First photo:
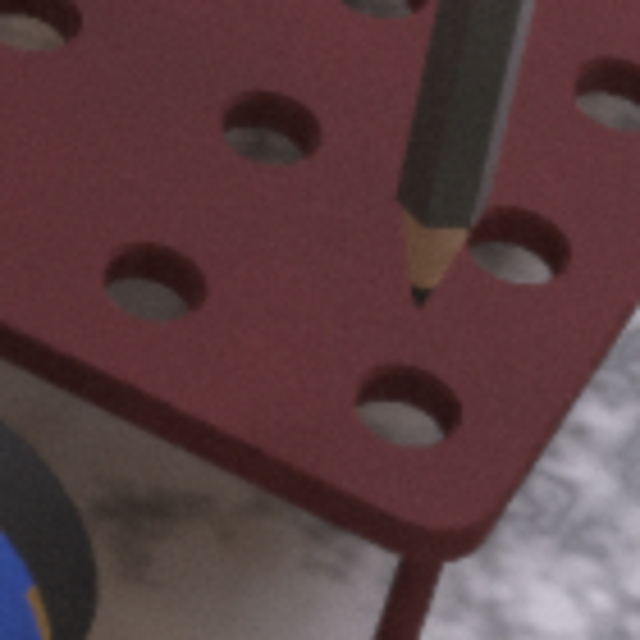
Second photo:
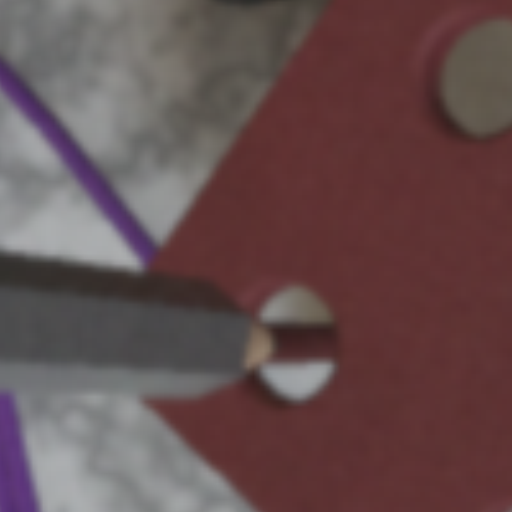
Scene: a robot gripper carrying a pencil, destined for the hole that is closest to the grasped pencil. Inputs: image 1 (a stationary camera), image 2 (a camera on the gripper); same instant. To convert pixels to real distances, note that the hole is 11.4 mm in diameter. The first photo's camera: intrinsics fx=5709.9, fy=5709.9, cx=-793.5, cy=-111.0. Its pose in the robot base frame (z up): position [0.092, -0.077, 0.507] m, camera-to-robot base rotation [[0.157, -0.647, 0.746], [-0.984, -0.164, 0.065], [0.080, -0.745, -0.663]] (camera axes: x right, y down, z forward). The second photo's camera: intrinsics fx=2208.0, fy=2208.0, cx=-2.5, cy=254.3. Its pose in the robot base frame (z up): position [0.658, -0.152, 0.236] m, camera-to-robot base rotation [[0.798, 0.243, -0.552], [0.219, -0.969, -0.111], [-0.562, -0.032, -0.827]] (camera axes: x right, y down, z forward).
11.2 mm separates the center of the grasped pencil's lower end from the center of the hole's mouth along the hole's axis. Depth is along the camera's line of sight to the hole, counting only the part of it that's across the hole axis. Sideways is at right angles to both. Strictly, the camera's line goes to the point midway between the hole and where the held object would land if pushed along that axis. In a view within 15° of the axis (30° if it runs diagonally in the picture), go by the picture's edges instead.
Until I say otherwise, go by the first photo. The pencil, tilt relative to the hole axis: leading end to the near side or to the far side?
Near side
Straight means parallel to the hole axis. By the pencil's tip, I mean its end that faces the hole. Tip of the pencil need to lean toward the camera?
No
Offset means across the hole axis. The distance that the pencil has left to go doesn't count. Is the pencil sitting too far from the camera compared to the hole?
Yes
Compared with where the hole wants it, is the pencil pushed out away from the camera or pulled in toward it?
Pushed out
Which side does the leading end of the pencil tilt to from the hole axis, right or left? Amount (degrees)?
4° right
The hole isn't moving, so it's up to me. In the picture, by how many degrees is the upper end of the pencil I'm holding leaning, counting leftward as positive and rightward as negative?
4°
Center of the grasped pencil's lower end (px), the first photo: (418, 305)
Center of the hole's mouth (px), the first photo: (405, 405)
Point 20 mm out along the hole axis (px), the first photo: (445, 282)
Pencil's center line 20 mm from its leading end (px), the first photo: (448, 172)
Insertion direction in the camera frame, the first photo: [-0.08, 0.74, 0.66]
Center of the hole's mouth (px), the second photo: (280, 342)
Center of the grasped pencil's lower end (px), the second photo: (273, 345)
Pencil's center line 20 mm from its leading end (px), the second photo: (179, 336)
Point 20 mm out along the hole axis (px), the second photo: (180, 342)
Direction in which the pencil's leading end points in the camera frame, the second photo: [0.51, 0.07, 0.86]
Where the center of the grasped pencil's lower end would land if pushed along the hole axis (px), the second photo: (326, 345)
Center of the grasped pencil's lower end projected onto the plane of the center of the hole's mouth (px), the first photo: (396, 373)
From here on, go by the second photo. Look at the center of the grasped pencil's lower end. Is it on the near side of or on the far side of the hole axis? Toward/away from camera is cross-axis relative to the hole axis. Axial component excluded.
Near side
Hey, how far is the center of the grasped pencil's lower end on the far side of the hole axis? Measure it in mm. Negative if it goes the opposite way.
-5.0
